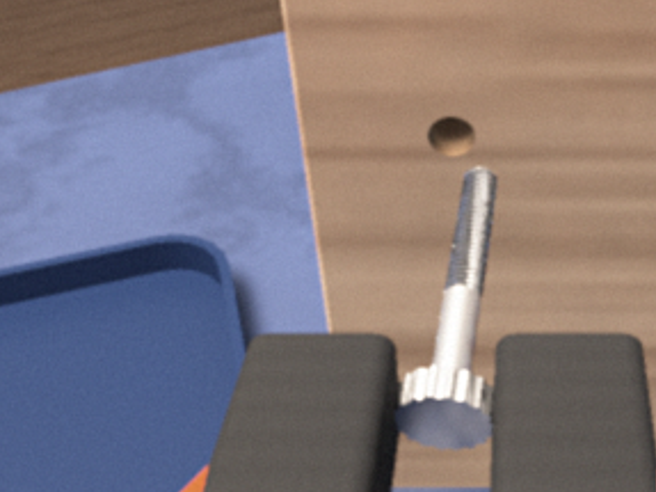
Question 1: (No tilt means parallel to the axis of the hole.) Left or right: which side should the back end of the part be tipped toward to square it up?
Right
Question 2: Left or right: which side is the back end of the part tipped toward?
Left
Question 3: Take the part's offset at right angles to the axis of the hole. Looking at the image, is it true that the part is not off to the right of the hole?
No
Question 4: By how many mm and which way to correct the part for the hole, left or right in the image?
2.8 mm left
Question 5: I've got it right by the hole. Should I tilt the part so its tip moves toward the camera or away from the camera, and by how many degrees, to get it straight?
Tip away from the camera, 9.6°
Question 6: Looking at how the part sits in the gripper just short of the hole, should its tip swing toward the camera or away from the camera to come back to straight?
Its tip should swing 9.6° away from the camera.
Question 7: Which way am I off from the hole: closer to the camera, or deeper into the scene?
Closer to the camera.
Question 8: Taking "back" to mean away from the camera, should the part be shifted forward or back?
back
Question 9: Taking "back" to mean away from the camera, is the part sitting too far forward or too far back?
too far forward
